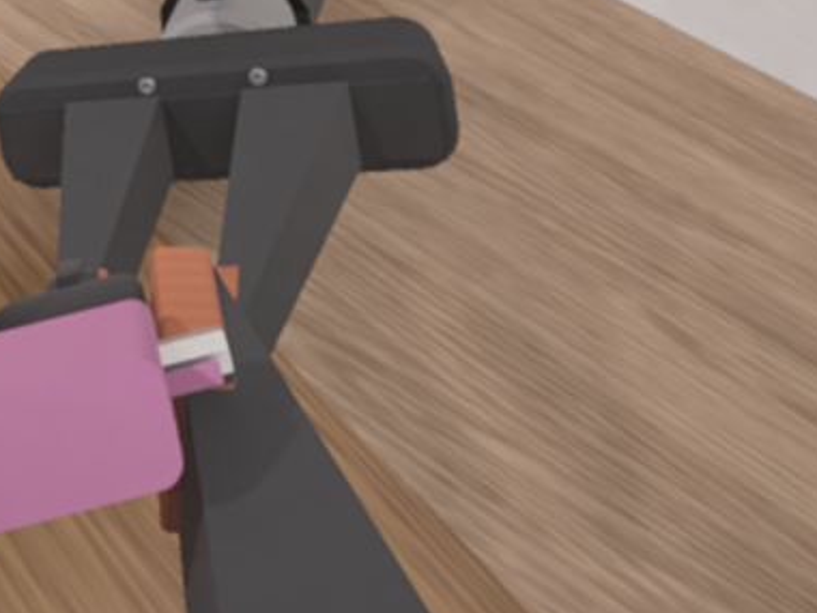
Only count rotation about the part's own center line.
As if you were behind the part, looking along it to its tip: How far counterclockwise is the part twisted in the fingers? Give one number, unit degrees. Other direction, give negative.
15
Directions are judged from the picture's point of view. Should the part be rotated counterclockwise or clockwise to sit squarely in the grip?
clockwise
